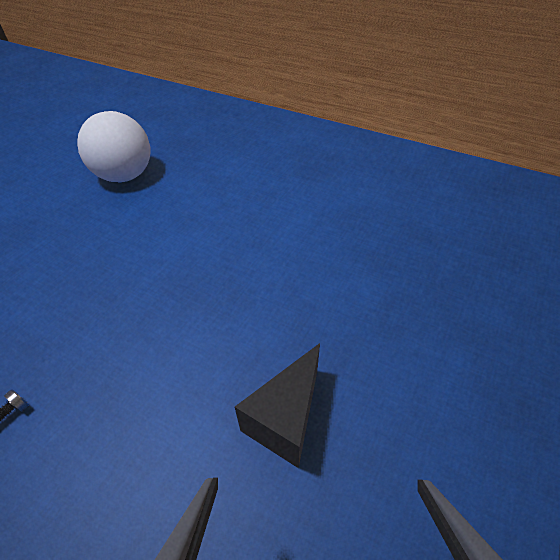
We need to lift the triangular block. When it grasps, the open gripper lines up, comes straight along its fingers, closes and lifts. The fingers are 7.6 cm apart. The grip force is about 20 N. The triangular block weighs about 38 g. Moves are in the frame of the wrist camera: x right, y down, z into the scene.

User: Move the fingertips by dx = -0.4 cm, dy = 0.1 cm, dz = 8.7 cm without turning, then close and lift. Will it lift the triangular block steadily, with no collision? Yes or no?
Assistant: Yes

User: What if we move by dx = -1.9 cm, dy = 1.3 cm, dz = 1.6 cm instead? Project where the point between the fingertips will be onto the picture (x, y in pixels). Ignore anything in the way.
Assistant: (268, 497)

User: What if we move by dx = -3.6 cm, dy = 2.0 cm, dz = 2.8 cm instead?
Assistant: (230, 497)
